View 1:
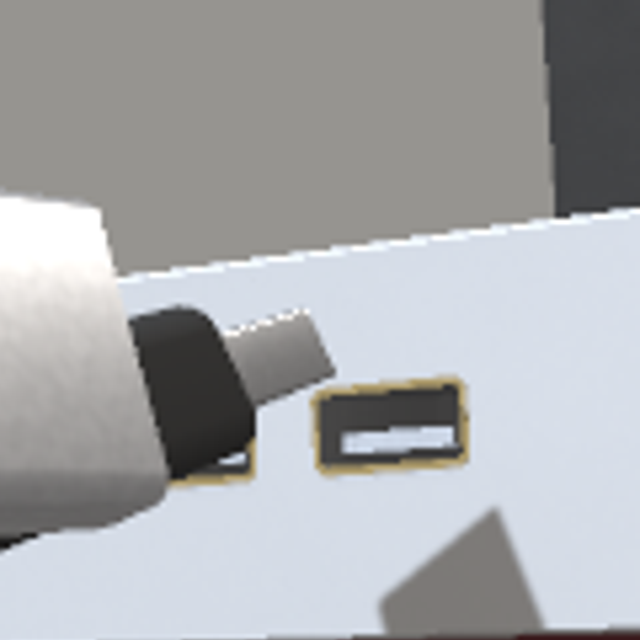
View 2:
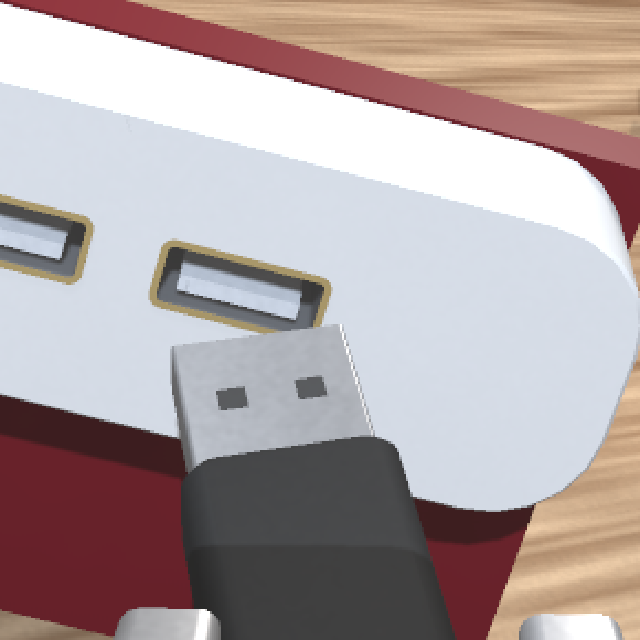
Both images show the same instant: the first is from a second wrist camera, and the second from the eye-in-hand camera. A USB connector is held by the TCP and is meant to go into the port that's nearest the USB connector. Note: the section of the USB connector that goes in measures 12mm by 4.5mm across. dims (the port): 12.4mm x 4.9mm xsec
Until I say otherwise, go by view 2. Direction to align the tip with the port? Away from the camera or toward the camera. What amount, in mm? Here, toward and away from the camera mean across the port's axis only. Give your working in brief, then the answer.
View 2: tip at (256, 355), port at (240, 292)
View 1: tip at (239, 375), port at (389, 426)
Let g be the gap along the axis, d the offset away from view 2's camera, and s the offset to the right in view 2
s ≈ 1.9 mm
In view 2 it looks 4.1 mm out along the axis: 0.48 g + 0.88 d - 0.01 s = 4.1
In view 1 it looks 8.6 mm out along the axis: 0.67 g - 0.13 d - 0.73 s = 8.6
Solving: g = 14.3 mm, d = -3.1 mm
Answer: away, 3.1 mm
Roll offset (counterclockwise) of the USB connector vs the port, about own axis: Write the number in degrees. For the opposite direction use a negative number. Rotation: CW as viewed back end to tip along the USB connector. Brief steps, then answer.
Across its tip, its midline runs from (170, 367) to (341, 344)
Matched to the port, that would run from (173, 350) to (337, 360)
So it's rolled about 15° counterclockwise
Answer: +15
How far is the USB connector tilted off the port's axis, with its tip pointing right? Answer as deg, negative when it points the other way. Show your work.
Tip at (256, 355)
20 mm back along its center line: (313, 591)
If it were straight, that would be at (234, 530)
The difference has a component of 88.3 px right
At about 16.65 px/mm, that's 88.3 / 16.65 = 5.3 mm
Its back end leans asin(5.3 / 20) = 15° that way, so its tip points left
Answer: -15
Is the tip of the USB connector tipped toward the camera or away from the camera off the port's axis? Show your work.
Tip at (256, 355)
20 mm back along its center line: (313, 591)
If it were straight, that would be at (234, 530)
The difference has a component of 63.9 px away from the camera
At about 14.05 px/mm, that's 63.9 / 14.05 = 4.5 mm
Its back end leans asin(4.5 / 20) = 13° that way, so its tip points toward the camera
Answer: toward
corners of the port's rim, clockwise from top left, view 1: (316, 397), (459, 383), (464, 457), (321, 468)
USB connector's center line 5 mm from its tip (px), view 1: (197, 389)
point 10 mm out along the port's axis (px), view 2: (229, 359)
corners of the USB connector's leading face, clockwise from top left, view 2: (170, 344), (342, 321), (340, 366), (171, 390)
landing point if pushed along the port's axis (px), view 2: (269, 259)
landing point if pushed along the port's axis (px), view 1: (402, 375)
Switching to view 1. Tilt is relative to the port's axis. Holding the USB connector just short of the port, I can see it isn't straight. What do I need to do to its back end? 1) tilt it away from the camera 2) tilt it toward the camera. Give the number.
1
